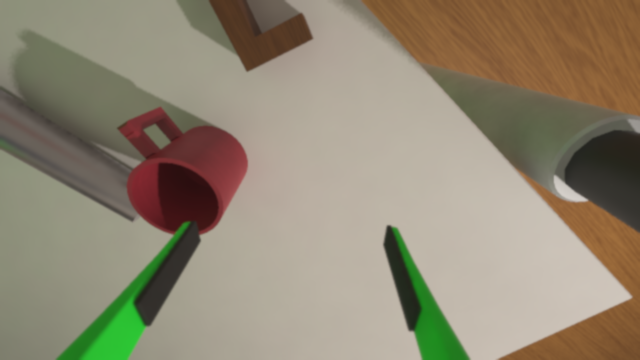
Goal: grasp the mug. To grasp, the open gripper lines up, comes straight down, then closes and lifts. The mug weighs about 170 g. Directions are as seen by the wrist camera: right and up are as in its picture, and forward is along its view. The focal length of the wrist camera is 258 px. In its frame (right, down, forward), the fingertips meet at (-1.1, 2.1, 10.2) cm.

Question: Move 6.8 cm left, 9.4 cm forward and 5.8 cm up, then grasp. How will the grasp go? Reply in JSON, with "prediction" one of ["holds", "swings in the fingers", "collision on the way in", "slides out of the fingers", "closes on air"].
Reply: {"prediction": "closes on air"}

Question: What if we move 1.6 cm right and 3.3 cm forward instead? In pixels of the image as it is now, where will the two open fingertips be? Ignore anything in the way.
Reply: (259, 218) and (398, 221)

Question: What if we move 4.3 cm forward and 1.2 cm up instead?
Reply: (235, 194) and (365, 197)

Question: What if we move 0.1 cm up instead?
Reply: (198, 229) and (384, 233)

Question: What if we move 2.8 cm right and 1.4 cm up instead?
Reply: (271, 196) and (456, 200)
